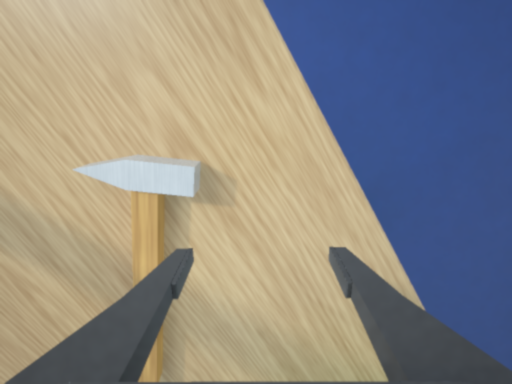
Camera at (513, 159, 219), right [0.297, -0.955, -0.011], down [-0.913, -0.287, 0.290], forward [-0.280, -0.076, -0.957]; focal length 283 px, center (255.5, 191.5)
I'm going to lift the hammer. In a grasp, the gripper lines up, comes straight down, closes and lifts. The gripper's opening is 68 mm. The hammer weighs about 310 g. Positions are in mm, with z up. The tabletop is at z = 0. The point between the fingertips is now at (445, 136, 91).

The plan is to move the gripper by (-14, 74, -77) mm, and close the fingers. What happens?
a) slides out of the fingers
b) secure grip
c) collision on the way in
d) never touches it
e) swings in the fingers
b

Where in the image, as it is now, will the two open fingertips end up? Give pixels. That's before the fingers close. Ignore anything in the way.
(117, 193) and (206, 192)

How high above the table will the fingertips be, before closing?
14 mm
